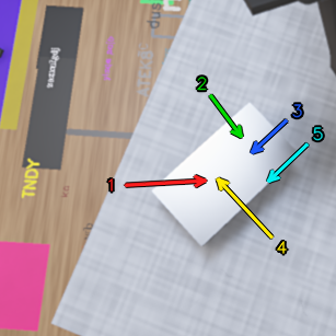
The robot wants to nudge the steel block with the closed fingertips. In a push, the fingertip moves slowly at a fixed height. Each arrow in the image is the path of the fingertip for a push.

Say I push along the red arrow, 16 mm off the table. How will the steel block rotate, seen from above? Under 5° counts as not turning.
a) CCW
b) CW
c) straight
a
